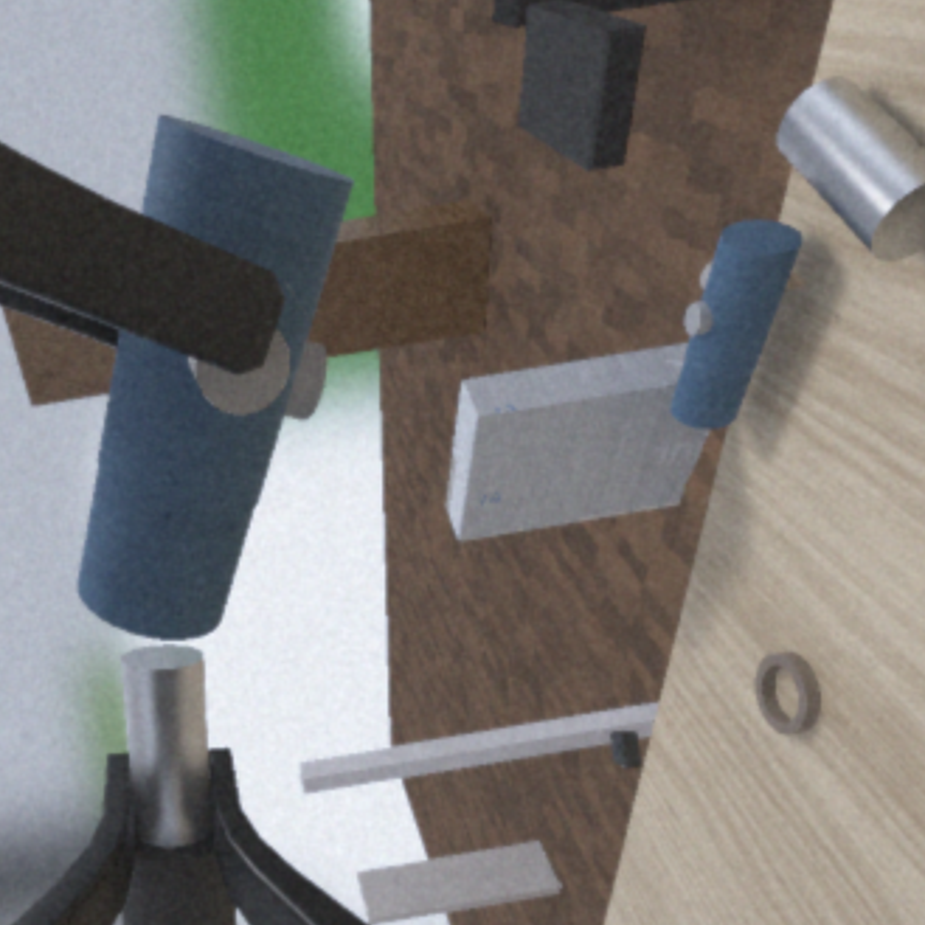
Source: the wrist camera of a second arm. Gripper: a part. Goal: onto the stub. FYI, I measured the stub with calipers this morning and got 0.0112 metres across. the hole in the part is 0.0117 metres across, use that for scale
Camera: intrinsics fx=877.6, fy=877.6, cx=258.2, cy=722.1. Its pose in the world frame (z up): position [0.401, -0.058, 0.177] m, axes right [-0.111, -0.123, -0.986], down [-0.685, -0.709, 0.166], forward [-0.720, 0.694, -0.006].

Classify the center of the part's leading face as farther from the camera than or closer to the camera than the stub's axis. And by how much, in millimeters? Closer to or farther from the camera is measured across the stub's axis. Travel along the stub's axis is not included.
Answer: 5 mm farther
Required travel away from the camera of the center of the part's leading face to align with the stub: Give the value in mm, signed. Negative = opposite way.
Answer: -5
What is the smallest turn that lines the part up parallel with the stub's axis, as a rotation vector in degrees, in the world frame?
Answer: [8, -14, 15]
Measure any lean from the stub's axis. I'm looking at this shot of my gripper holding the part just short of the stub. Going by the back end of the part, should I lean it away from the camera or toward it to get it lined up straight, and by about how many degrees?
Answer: Away from the camera, 16°
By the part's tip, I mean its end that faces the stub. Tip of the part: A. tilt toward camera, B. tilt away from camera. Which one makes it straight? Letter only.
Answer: A
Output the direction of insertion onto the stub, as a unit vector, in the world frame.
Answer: [-0.91, -0.40, 0.13]
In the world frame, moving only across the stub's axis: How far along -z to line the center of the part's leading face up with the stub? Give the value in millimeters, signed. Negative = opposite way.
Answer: +1
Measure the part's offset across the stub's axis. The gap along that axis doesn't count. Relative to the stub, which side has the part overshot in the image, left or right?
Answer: Left
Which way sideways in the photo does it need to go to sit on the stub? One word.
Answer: right
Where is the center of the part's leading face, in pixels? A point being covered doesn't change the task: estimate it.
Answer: (150, 600)
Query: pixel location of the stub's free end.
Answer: (162, 656)
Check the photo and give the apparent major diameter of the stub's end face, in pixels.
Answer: 83
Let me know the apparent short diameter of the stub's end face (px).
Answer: 25
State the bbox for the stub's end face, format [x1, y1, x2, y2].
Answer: [120, 644, 204, 669]
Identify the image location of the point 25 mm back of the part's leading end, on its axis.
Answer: (192, 424)
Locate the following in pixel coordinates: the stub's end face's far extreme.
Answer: (161, 644)
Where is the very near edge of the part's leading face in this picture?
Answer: (147, 639)
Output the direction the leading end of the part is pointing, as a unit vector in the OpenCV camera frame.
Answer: [-0.27, 0.78, 0.57]
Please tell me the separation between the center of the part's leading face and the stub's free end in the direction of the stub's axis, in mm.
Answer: 6
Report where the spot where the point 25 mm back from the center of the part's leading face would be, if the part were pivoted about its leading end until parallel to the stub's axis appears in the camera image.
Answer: (137, 408)
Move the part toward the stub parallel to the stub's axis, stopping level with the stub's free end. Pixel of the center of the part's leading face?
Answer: (154, 645)
